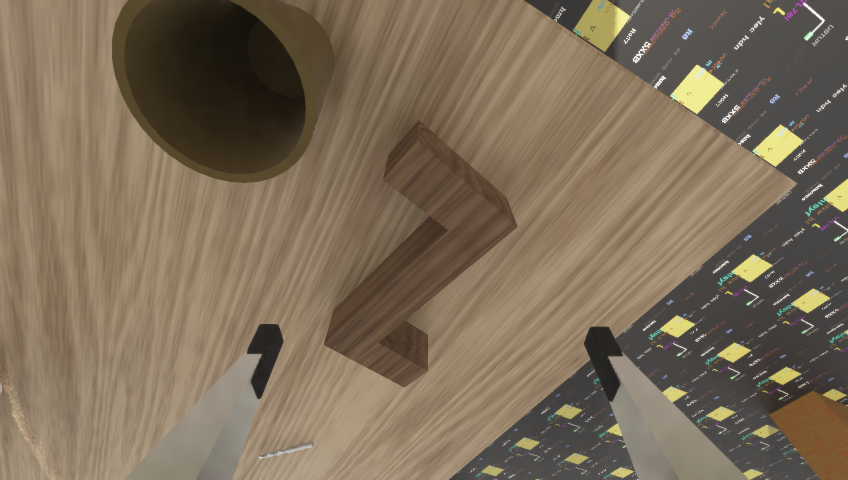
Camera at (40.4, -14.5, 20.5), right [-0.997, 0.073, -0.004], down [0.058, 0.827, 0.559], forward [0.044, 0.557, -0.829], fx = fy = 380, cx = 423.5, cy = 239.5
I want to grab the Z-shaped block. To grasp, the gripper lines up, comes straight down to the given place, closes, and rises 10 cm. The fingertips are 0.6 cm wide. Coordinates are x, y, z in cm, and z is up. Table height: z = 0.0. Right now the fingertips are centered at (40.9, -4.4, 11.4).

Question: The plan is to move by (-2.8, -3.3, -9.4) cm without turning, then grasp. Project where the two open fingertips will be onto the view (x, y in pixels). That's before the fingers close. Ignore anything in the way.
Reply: (378, 141) and (588, 143)

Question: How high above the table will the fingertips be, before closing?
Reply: 2.1 cm

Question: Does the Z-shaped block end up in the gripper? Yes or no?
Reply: No
